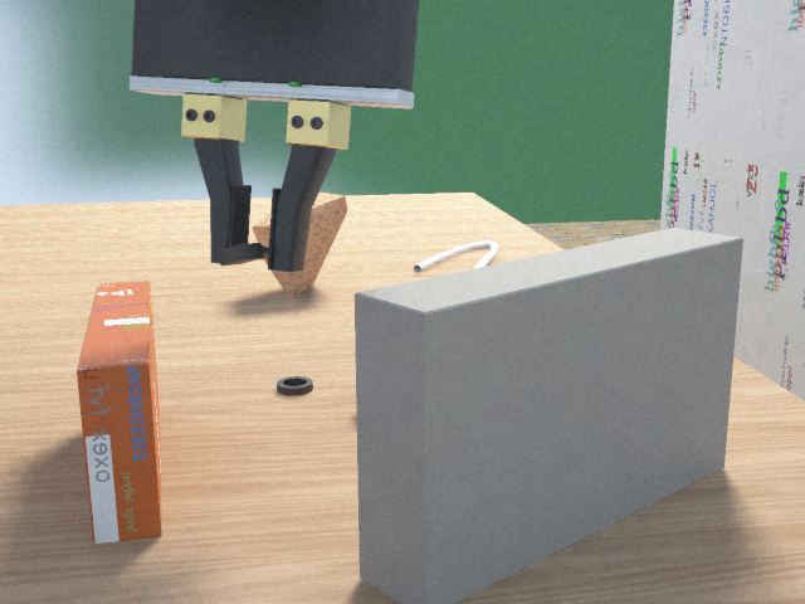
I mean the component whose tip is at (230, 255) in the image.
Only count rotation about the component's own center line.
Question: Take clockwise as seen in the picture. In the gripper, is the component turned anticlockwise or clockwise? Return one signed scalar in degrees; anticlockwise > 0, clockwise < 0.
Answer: 19

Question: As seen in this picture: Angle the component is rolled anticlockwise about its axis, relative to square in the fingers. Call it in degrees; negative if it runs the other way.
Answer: 19

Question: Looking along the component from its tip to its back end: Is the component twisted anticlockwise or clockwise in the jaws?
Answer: Anticlockwise
